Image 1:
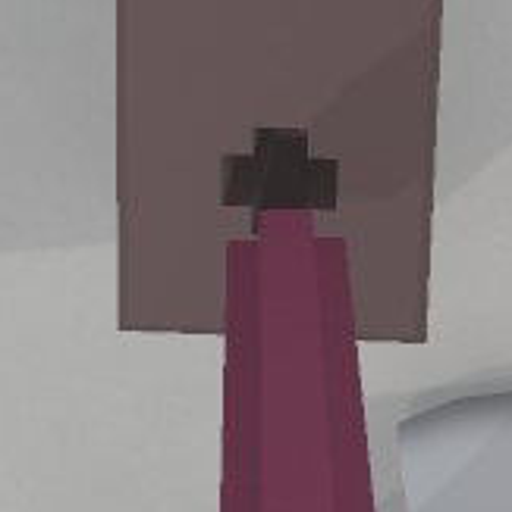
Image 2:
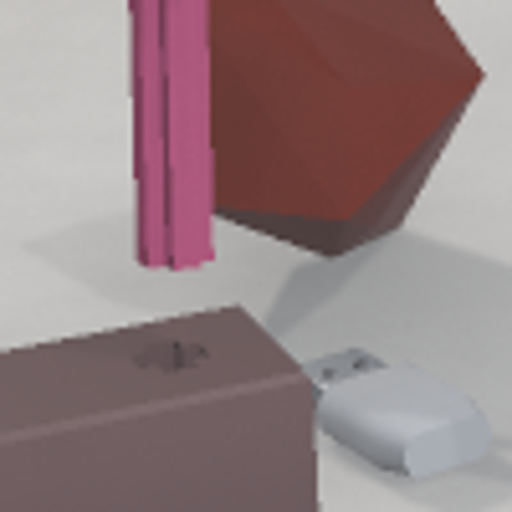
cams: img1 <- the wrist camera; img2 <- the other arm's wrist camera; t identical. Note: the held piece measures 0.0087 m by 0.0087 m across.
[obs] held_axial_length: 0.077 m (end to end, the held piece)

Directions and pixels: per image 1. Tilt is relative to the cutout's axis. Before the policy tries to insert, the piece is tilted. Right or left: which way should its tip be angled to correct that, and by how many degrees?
Right, 6 degrees
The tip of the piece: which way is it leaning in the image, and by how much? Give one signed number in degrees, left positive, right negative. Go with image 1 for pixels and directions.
6°
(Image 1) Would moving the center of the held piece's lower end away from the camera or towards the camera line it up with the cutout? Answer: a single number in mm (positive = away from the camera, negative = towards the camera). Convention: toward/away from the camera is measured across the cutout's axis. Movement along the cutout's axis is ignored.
-1.7
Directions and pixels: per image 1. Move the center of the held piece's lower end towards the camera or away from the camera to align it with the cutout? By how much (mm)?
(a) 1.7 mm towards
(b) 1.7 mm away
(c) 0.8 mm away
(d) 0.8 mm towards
a
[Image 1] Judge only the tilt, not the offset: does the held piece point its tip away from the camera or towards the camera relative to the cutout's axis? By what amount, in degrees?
towards, 3°
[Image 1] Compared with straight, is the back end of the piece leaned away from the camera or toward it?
Away from the camera
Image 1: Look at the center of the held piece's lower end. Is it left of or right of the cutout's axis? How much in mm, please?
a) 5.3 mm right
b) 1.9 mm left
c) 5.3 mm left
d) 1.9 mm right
d
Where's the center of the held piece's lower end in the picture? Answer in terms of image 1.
(287, 262)
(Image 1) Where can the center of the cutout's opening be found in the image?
(279, 182)
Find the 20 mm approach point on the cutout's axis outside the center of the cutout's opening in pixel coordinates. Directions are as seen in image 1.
(256, 279)
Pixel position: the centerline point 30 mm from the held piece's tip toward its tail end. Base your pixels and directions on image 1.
(295, 483)
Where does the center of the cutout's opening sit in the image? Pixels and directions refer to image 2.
(169, 355)
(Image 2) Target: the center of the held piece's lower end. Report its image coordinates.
(175, 261)
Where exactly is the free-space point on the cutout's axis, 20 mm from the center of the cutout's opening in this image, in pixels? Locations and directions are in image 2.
(159, 205)
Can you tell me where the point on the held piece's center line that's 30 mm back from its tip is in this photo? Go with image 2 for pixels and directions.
(168, 23)
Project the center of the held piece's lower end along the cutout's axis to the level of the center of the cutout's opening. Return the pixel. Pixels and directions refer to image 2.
(181, 348)
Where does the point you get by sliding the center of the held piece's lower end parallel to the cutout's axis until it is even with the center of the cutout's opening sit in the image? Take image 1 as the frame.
(298, 207)
